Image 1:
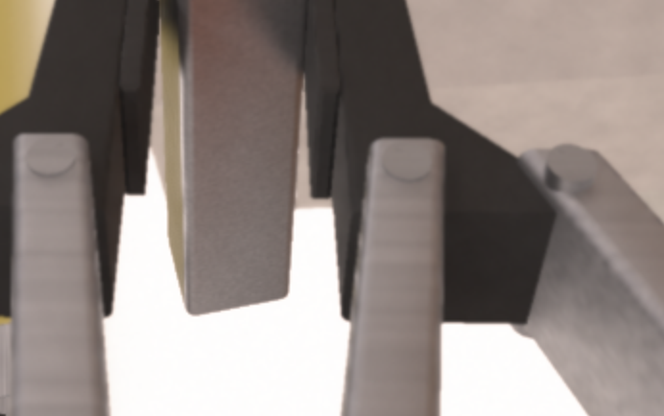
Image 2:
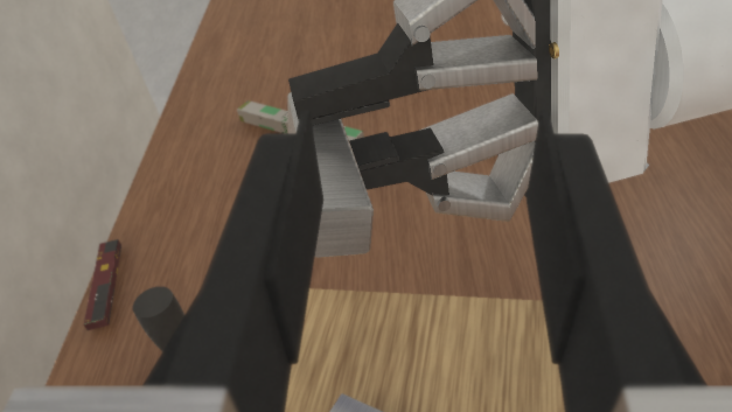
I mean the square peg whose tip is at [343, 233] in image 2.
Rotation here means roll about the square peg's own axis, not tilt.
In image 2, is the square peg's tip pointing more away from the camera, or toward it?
toward
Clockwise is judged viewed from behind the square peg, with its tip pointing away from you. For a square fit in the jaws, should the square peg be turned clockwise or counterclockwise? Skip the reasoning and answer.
clockwise
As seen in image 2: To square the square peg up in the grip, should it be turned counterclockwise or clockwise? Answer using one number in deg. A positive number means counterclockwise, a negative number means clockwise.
14
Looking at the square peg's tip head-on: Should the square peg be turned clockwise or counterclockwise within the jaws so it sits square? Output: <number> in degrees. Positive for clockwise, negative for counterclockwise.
-14
